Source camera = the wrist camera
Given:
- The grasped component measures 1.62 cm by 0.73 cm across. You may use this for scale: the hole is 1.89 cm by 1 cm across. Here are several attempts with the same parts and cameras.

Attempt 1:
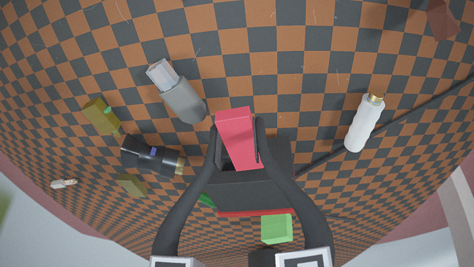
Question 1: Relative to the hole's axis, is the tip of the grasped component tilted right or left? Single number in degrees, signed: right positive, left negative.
1
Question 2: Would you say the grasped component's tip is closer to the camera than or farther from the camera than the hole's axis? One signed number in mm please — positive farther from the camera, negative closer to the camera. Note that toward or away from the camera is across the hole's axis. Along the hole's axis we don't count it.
-11
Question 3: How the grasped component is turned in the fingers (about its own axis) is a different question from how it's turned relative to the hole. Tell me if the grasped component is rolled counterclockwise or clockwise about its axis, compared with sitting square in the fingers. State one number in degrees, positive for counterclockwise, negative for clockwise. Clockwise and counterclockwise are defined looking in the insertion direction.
-1
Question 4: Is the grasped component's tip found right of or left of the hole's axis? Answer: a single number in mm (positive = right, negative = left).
8
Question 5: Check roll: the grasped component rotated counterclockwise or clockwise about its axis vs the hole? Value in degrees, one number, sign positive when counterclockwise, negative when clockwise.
2
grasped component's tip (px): (250, 164)
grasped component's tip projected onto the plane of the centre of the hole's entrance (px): (251, 171)
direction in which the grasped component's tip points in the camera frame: [0.24, 0.66, 0.71]
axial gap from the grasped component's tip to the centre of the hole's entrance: 7 mm

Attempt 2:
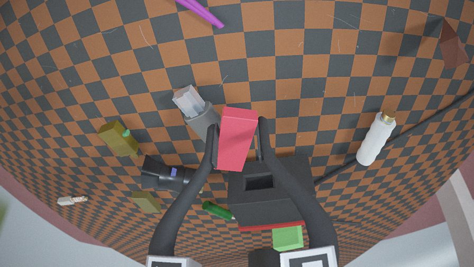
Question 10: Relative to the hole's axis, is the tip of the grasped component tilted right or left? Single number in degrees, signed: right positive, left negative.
-21
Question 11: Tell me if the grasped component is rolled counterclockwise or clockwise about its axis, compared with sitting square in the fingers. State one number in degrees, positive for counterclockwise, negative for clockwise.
0
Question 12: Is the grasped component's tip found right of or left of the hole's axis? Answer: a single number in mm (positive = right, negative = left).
-15
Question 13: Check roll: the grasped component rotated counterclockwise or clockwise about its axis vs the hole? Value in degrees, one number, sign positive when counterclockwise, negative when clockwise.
1
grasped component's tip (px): (227, 165)
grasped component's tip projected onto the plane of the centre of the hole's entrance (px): (237, 186)
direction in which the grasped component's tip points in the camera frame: [-0.17, 0.67, 0.72]
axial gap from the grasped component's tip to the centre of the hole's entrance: 25 mm

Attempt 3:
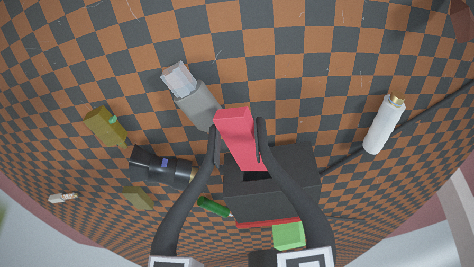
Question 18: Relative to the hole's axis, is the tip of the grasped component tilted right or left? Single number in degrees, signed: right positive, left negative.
7
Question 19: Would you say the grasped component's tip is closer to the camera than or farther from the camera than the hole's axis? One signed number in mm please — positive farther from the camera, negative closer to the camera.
0
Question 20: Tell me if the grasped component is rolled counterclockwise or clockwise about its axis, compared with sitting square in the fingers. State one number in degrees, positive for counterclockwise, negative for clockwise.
-15
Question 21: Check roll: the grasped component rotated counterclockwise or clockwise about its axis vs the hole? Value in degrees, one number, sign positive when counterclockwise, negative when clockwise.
-15
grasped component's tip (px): (255, 166)
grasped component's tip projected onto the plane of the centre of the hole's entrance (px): (257, 171)
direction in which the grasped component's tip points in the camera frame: [0.34, 0.68, 0.65]
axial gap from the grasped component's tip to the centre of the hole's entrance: 6 mm

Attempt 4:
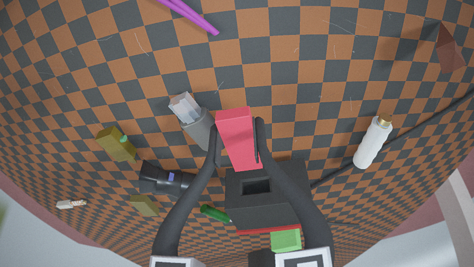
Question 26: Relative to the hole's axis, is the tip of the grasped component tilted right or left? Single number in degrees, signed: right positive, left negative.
0
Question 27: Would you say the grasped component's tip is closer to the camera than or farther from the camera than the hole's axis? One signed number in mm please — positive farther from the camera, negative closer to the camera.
0
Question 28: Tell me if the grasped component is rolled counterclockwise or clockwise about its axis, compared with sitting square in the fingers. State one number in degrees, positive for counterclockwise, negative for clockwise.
0
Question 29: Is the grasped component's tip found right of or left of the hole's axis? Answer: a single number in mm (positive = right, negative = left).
0
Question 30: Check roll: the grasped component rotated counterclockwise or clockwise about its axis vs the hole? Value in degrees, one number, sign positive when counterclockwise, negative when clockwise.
0
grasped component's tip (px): (248, 165)
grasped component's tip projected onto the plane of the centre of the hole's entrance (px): (255, 185)
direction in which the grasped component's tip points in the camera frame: [0.22, 0.66, 0.71]
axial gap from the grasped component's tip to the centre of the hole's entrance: 25 mm
